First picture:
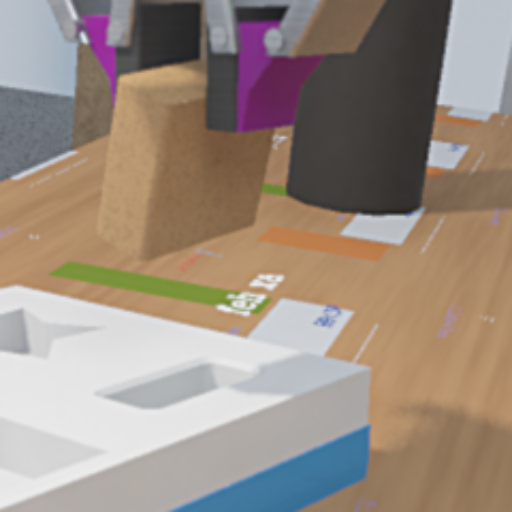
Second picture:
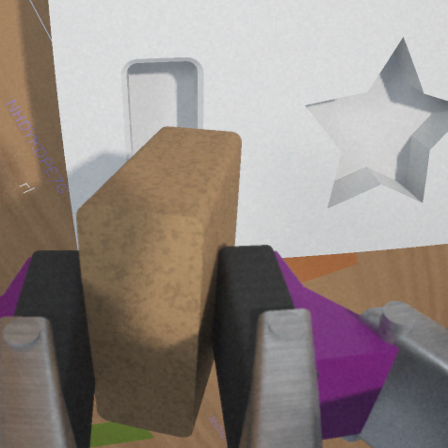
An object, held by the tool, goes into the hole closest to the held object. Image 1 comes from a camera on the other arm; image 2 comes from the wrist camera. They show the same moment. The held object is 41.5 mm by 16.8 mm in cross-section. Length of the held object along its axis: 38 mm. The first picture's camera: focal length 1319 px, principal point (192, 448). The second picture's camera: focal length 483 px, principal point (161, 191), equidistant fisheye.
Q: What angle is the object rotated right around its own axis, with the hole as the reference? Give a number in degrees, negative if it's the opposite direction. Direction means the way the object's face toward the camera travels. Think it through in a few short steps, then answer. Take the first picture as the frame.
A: Across its leading end, its midline runs from (153, 214) to (202, 243)
Matched to the hole, that would run from (153, 214) to (202, 242)
So it's rolled about 1° left
So: -1

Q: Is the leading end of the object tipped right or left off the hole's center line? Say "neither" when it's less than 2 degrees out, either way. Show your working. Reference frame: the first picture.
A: Leading end at (177, 228)
30 mm back along its center line: (199, 112)
If it were straight, that would be at (178, 102)
The difference has a component of 20.8 px right
At about 4.27 px/mm, that's 20.8 / 4.27 = 4.9 mm
Its tail end leans asin(4.9 / 30) = 9° that way, so its leading end points left
So: left

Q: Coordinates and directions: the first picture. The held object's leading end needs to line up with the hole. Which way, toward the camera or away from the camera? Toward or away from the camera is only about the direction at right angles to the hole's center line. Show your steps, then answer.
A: The first picture: leading end at (177, 228), hole at (182, 381)
The second picture: leading end at (196, 224), hole at (164, 140)
Let g be the gap along the axis, d the offset away from the first picture's camera, and s the offset to the right in the first picture
s ≈ -1.4 mm
In the first picture it looks 37.4 mm out along the axis: 0.96 g + 0.3 d = 37.4
In the second picture it looks 18.1 mm out along the axis: 0.38 g + 0.73 d + 0.57 s = 18.1
Solving: g = 36.9 mm, d = 6.7 mm
So: toward

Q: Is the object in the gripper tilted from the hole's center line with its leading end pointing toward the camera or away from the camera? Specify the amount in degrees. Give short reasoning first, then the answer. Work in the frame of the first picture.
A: If it were straight, the object would be seen about 79° from end-on
It's seen about 64° from end-on
Its tail end leans 79 - 64 = 15° toward the camera, so its leading end points away from the camera
So: away, 15 degrees

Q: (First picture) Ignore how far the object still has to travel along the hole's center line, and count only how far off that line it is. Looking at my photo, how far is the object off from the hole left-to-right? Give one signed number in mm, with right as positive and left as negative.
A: -1.4 mm

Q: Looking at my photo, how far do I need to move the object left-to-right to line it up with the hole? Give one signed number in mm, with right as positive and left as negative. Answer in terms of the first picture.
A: +1.4 mm
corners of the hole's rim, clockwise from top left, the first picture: (94, 393), (209, 356), (265, 370), (151, 409)
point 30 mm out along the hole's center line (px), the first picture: (183, 262)
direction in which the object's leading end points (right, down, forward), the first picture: [-0.17, 0.80, 0.58]
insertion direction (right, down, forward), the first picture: [-0.01, 0.94, 0.34]
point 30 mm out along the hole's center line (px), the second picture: (169, 192)
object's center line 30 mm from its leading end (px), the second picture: (156, 307)
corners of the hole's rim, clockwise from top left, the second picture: (125, 64), (198, 62), (198, 207), (134, 210)
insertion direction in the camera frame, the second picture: [-0.03, -0.47, 0.88]
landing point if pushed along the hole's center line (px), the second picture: (184, 152)
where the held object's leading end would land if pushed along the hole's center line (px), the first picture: (177, 373)
